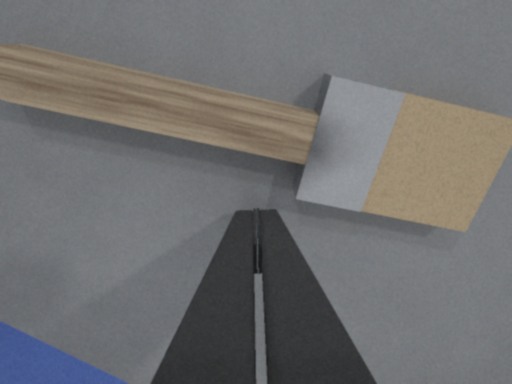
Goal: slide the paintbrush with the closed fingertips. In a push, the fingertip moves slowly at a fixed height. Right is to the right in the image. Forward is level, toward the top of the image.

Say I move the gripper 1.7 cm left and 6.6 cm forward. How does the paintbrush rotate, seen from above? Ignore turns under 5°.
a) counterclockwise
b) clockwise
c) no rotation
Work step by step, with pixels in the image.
The push goes from (256, 221) to (206, 49).
In the image, it goes mostly up.
The center of mass is at (305, 136).
The push's line passes left of the center of mass.
Pushing up, left of the center of mass, turns it clockwise.
Answer: b

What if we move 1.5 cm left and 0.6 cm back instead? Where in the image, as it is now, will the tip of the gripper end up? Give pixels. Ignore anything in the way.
(220, 233)

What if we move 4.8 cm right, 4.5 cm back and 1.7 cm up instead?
(369, 334)
